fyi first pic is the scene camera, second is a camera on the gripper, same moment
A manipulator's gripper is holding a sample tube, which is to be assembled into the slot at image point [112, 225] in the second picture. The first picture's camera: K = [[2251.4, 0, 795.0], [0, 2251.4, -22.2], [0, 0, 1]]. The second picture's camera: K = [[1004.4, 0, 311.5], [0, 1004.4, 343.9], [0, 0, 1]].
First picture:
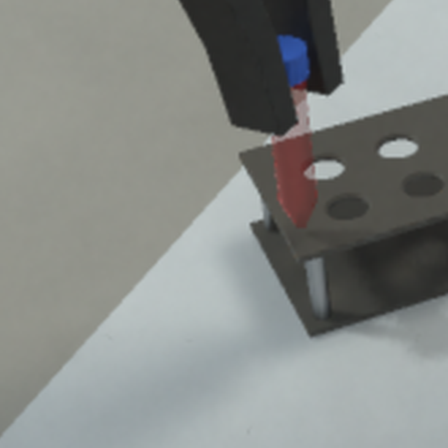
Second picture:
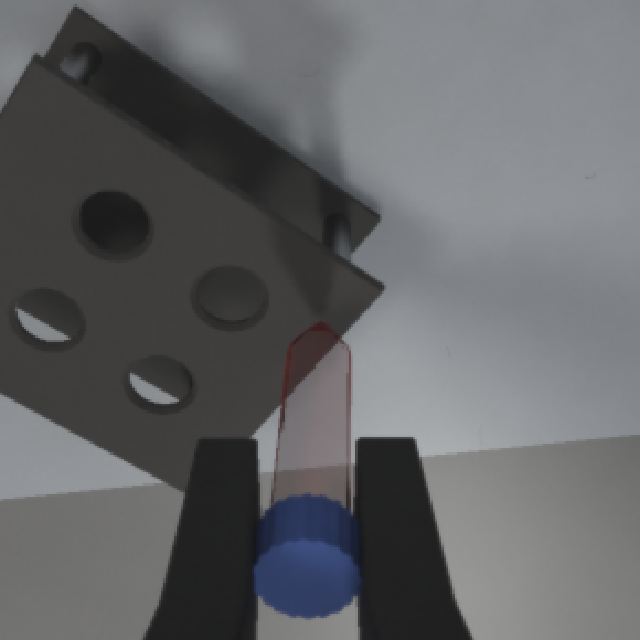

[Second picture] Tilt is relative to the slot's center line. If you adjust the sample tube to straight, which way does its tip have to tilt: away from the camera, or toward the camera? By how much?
Toward the camera, 2 degrees

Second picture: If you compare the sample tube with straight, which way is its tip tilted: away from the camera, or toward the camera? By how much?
Away from the camera, 2 degrees

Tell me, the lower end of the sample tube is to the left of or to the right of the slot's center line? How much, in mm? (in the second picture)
Right, 34.4 mm

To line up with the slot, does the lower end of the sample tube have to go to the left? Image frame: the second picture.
Yes

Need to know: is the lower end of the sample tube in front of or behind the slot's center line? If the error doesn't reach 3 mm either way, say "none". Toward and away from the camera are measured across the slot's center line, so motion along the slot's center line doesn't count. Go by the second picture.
Behind

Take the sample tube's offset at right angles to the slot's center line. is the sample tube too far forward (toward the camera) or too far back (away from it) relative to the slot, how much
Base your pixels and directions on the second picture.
too far back, 8.8 mm

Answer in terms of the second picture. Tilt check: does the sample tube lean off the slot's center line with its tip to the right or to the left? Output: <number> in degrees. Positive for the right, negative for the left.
1

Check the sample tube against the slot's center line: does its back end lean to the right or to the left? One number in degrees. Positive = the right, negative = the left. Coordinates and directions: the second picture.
-1

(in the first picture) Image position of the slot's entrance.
(423, 183)

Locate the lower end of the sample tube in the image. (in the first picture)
(301, 225)

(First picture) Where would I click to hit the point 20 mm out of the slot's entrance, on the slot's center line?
(416, 121)

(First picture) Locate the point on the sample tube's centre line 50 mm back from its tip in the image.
(282, 64)

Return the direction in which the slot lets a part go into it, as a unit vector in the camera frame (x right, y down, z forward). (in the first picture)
[0.01, 0.87, 0.50]

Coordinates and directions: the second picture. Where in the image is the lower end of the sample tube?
(320, 328)

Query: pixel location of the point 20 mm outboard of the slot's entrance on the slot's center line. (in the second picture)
(83, 294)

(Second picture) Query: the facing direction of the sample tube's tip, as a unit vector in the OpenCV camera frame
[0.04, -0.53, 0.85]

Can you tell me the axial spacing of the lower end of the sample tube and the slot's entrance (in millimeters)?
1.8 mm

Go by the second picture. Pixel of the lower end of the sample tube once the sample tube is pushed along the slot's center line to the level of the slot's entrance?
(321, 322)

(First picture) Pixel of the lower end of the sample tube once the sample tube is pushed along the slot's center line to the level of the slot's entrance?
(302, 231)

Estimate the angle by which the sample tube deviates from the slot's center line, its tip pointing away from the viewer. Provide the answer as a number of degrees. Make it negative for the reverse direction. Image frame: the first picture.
1

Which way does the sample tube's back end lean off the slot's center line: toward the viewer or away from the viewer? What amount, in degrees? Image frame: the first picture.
Toward, 1°
